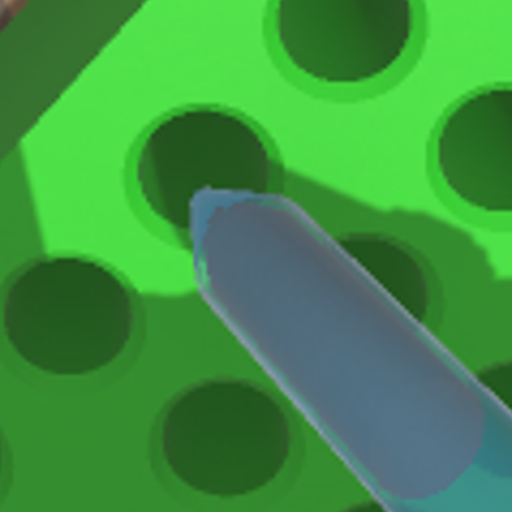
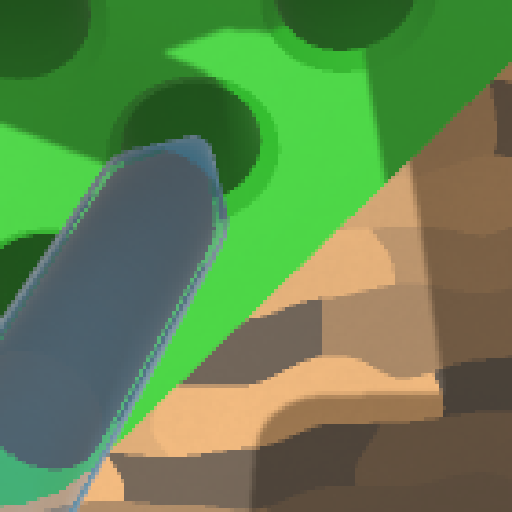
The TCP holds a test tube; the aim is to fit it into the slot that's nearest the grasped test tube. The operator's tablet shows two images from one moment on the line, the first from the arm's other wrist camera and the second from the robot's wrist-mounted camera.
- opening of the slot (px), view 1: [203, 178]
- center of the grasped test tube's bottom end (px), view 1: [204, 202]
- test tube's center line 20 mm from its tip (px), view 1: [312, 317]
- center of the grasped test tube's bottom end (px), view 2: [196, 150]
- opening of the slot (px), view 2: [192, 151]
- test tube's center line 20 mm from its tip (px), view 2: [118, 278]
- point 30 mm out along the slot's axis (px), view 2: [244, 371]
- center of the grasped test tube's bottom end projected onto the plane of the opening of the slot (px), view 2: [193, 138]
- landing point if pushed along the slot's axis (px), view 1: [204, 191]
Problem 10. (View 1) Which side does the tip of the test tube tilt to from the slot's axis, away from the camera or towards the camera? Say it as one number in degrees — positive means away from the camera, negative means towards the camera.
-2
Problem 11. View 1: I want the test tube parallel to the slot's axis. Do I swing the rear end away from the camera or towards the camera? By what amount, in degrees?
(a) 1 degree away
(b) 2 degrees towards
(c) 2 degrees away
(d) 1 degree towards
b
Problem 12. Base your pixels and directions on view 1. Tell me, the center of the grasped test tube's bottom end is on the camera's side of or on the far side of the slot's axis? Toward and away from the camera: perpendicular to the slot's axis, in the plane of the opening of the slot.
far side
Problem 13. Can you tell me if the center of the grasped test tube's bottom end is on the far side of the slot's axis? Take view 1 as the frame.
yes
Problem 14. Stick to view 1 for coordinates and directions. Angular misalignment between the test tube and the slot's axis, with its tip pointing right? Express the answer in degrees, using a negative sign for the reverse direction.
-23
